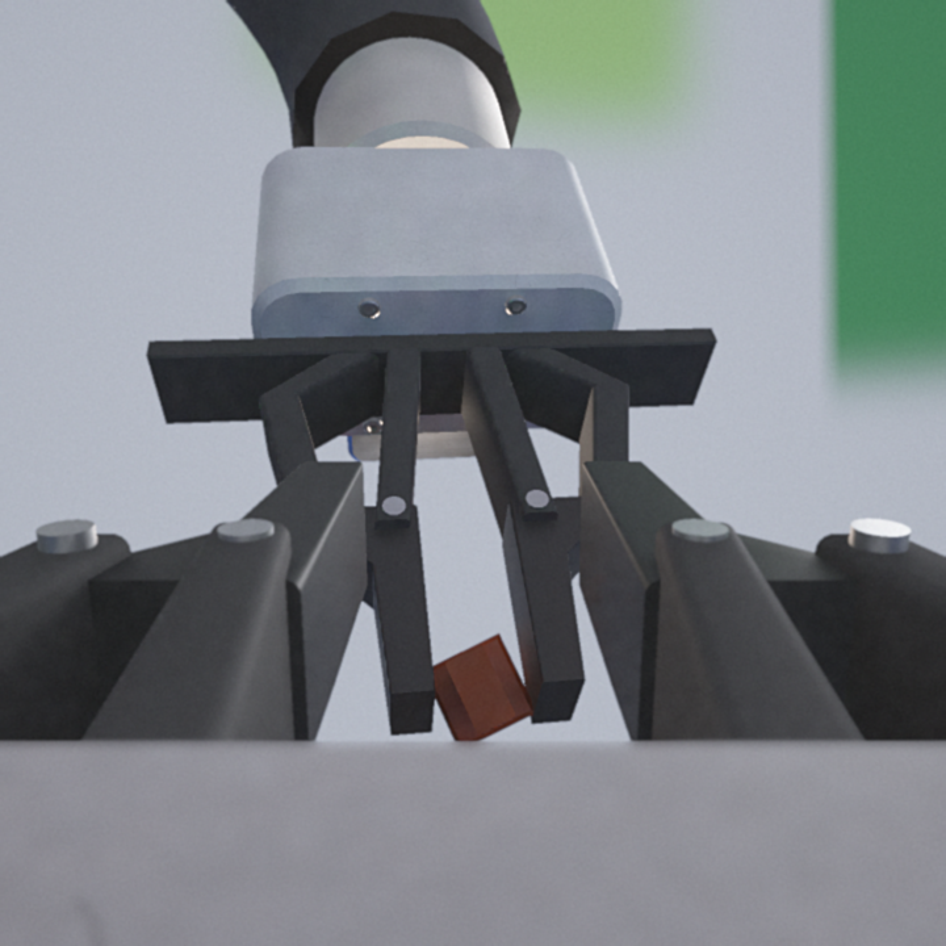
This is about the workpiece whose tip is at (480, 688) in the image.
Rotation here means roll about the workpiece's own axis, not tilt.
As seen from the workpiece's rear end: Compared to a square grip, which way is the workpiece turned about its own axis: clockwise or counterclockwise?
Clockwise
